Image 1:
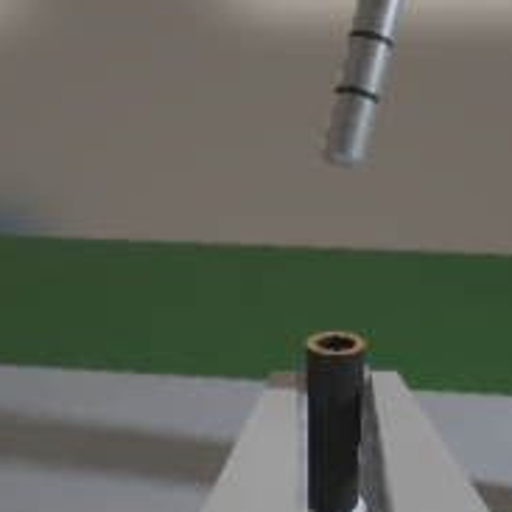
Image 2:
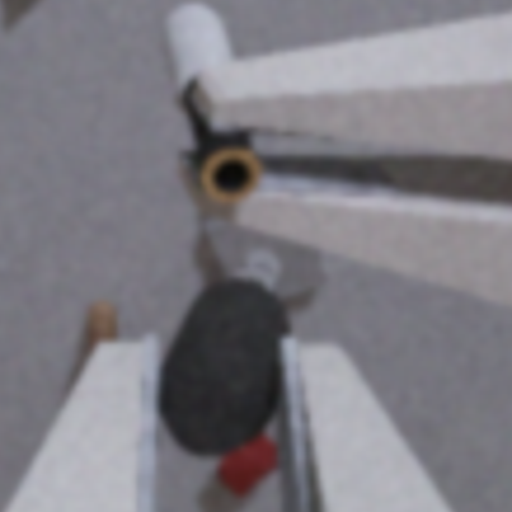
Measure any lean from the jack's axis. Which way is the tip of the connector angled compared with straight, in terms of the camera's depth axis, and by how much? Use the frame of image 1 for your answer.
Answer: Toward the camera, 18°

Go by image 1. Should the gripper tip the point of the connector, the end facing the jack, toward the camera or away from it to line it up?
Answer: Away from it

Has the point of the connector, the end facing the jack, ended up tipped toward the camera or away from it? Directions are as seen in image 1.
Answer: Toward the camera

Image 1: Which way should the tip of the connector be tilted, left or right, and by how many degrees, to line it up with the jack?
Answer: Right, 13 degrees
